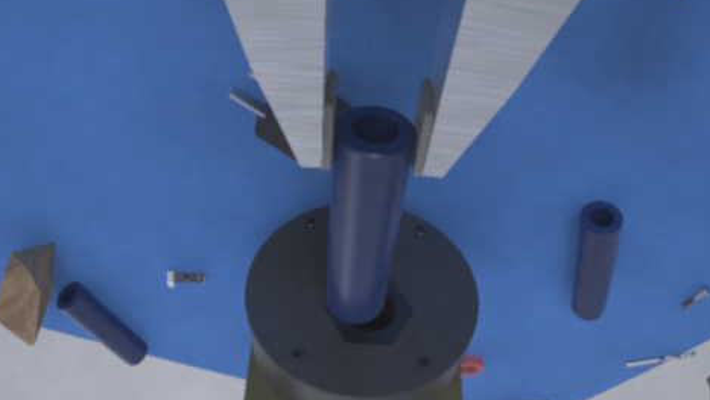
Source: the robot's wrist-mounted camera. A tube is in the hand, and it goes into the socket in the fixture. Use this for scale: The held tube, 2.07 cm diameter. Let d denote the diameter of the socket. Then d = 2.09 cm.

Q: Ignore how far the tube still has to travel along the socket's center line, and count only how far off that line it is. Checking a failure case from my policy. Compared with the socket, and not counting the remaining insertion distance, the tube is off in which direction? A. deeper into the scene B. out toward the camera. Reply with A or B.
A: B

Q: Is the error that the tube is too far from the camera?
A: No

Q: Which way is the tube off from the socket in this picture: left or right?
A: left
